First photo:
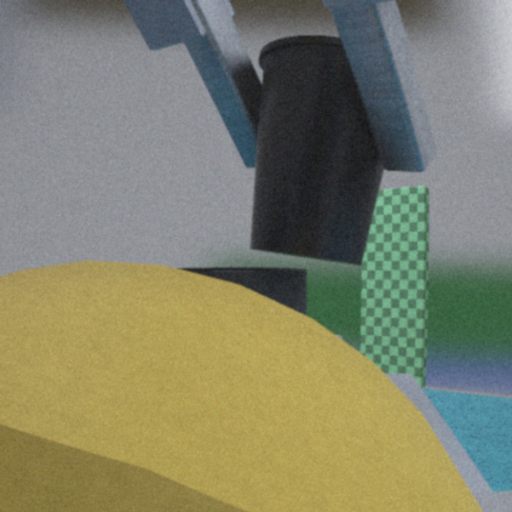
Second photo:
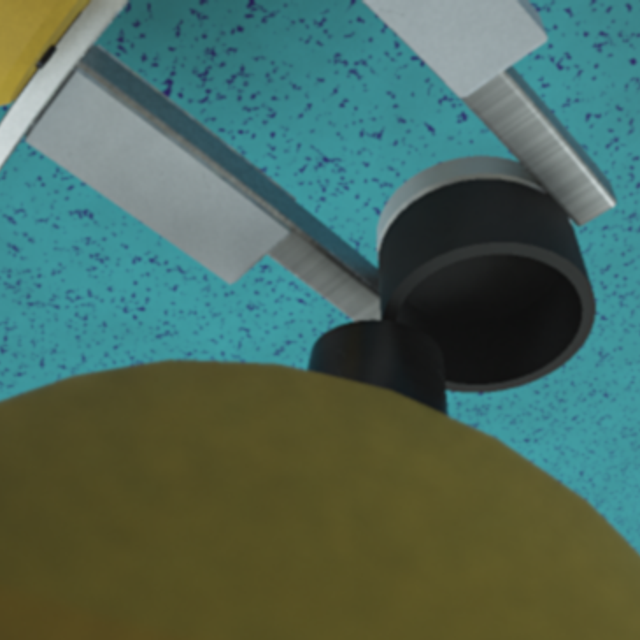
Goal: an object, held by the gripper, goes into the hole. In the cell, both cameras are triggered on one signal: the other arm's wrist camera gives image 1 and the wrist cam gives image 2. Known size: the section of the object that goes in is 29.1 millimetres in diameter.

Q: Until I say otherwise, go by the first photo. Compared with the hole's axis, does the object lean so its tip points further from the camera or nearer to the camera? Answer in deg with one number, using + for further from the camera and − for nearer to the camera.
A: 0
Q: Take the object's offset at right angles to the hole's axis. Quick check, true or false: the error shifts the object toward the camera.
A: True
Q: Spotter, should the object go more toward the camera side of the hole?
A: No
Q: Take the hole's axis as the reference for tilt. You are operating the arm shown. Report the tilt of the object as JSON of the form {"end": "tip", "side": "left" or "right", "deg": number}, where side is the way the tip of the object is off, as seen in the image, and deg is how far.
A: {"end": "tip", "side": "left", "deg": 8}
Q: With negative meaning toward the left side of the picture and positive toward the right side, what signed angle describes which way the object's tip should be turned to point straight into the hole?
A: +8°
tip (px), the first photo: [305, 257]
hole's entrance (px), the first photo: [223, 268]
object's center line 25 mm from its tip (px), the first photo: [319, 162]
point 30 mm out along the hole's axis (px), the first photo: [224, 163]
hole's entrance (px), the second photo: [489, 324]
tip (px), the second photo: [376, 361]
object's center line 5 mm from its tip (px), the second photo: [375, 380]
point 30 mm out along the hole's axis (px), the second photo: [509, 436]
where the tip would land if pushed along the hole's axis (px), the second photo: [375, 349]
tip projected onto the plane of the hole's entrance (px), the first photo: [305, 270]
